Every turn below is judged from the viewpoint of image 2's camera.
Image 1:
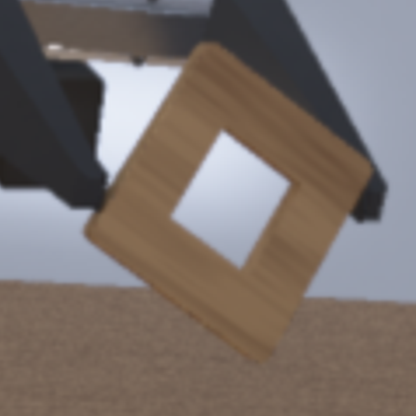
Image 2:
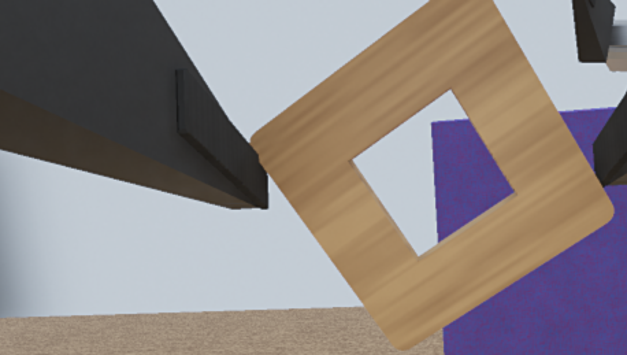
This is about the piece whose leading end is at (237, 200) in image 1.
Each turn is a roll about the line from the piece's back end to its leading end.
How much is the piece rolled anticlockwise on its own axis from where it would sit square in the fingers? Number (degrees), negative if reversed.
30

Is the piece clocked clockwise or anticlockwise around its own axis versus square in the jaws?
Anticlockwise

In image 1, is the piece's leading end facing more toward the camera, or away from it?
Toward
